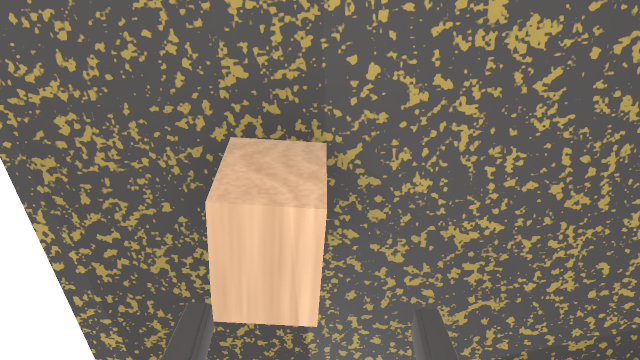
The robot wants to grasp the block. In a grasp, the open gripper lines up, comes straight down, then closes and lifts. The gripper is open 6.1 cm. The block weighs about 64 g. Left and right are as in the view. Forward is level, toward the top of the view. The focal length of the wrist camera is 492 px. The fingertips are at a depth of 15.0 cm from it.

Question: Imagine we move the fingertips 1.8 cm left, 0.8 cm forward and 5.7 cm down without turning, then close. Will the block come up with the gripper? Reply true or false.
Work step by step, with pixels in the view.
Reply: Open fingertips: [194, 196] and [348, 200]
Their height above the table: 1.9 cm
Way in: clear.
The fingers overlap it by 3.1 cm from their tips.
Width at the pads: 3.9 cm
Once gripped, the pads press on it head-on.
Weight: about 64 g
Center of mass: [272, 228], 1.0 cm horizontally from the middle of where it's gripped
The pads can hold that.
Answer: true

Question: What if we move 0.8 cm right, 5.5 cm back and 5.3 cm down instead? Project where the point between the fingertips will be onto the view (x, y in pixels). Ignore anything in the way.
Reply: [332, 320]
